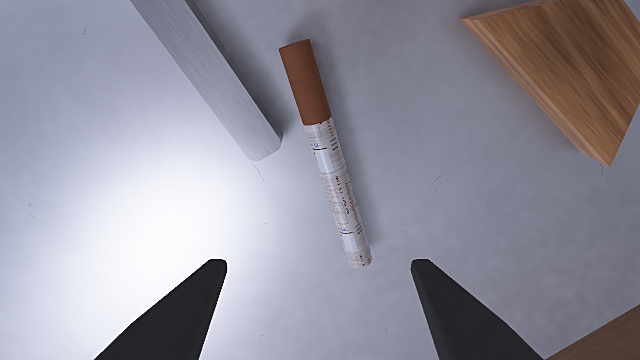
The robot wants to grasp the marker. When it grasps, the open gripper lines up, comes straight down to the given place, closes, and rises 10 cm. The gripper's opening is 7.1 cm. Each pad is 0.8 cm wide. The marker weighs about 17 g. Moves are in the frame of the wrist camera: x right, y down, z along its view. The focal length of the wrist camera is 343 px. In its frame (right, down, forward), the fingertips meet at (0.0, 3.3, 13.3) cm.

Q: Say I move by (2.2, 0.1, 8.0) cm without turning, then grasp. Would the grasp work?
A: No

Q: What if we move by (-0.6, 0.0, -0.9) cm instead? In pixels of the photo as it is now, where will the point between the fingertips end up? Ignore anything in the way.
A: (302, 272)

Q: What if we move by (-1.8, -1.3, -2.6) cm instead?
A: (262, 246)

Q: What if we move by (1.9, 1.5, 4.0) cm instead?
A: (356, 275)

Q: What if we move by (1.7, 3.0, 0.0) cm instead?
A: (363, 344)

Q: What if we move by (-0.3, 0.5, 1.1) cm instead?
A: (311, 270)

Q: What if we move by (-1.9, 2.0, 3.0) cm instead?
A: (278, 293)

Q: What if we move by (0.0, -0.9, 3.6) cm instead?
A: (319, 229)
